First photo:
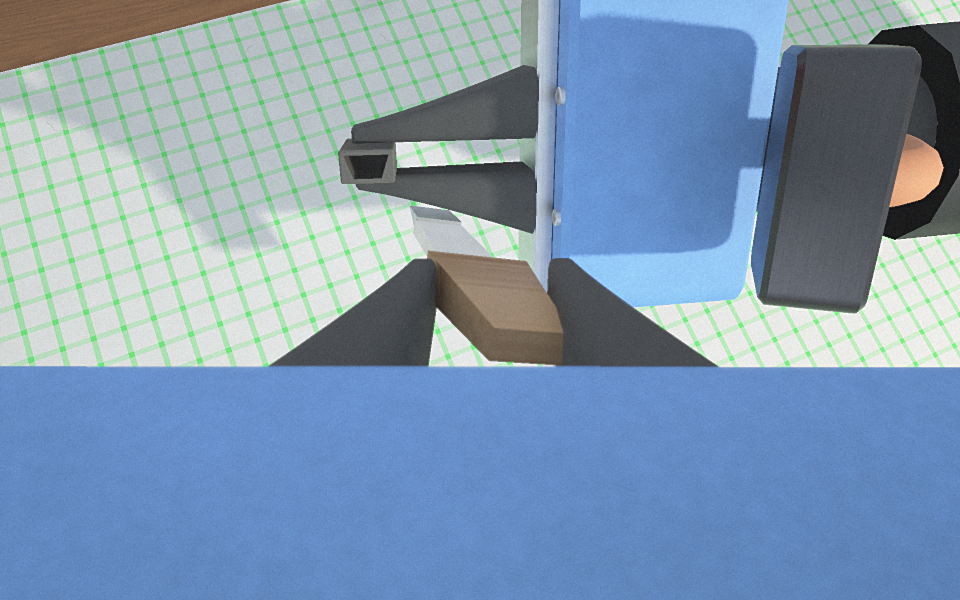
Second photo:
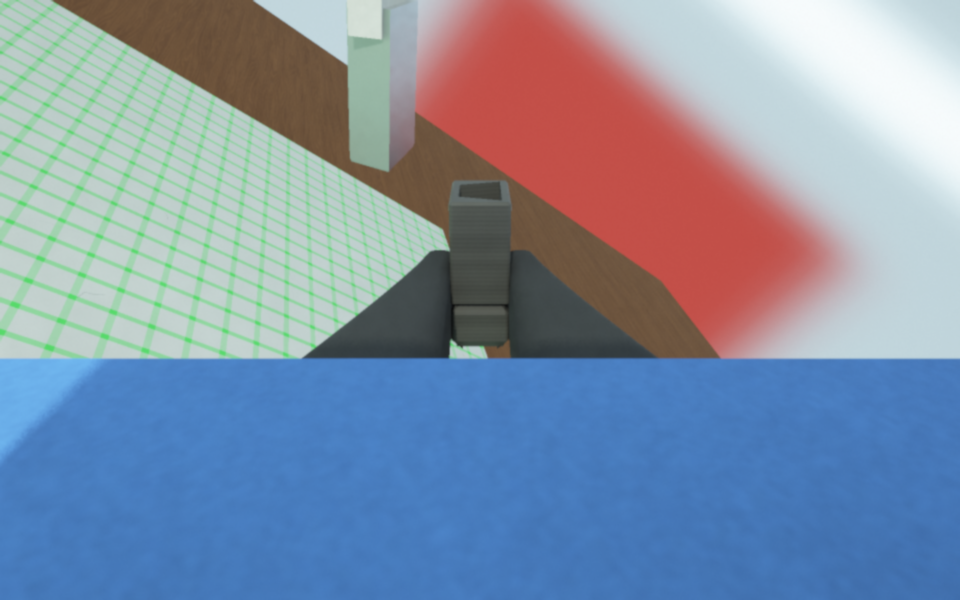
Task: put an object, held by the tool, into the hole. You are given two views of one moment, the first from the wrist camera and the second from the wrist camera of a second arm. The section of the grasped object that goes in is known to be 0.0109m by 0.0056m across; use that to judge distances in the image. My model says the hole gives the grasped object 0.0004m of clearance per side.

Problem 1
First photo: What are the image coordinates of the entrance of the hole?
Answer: [366, 167]
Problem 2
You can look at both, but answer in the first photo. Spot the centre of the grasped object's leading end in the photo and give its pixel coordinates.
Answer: [428, 217]
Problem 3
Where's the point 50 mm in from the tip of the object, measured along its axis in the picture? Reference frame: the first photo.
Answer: [464, 263]
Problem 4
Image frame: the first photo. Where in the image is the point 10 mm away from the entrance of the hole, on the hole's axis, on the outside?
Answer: [364, 174]
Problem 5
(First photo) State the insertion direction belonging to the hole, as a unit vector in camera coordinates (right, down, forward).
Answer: [-0.09, -0.38, 0.92]
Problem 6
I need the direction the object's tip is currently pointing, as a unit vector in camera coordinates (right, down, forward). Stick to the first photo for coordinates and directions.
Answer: [-0.22, -0.30, 0.93]
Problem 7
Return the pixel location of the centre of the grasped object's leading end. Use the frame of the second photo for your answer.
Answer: [381, 156]
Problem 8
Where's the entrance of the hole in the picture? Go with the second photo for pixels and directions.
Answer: [480, 190]
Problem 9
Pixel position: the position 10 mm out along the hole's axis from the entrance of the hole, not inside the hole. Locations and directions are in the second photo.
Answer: [480, 123]
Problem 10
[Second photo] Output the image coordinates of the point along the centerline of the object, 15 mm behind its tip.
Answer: [381, 28]
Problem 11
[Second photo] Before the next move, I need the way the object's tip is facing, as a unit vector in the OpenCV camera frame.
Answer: [-0.08, 0.86, 0.50]
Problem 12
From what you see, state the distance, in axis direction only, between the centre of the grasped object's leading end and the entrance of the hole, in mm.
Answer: 8.3 mm
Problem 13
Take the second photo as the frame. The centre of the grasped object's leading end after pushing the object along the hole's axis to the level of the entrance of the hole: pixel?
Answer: [384, 219]
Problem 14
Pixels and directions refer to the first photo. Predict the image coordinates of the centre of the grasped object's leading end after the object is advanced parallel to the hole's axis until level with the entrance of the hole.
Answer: [427, 210]
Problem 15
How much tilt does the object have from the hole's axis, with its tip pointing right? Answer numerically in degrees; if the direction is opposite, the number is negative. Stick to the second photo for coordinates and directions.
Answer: -4
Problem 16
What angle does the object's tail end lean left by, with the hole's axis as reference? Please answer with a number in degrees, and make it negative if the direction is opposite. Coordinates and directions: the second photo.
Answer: -4
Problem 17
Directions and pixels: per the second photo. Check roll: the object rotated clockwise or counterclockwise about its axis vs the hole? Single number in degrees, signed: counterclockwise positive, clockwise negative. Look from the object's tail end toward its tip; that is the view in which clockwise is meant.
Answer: -10
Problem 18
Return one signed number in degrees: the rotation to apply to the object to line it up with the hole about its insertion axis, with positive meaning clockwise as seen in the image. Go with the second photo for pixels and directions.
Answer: -10
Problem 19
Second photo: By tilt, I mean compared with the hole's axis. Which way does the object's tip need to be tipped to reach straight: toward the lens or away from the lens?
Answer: Toward the lens, by 7°.
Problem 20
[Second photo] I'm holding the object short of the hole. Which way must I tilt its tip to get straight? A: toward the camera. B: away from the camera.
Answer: A
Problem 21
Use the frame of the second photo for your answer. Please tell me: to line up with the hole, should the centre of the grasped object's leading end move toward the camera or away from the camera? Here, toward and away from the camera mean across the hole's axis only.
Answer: Away
